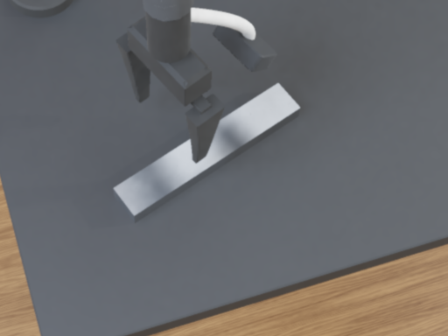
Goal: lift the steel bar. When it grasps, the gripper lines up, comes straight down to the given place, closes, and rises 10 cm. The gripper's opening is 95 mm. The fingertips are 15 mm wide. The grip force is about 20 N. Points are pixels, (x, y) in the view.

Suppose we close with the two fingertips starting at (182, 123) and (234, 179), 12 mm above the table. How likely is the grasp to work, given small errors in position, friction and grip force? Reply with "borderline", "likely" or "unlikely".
borderline
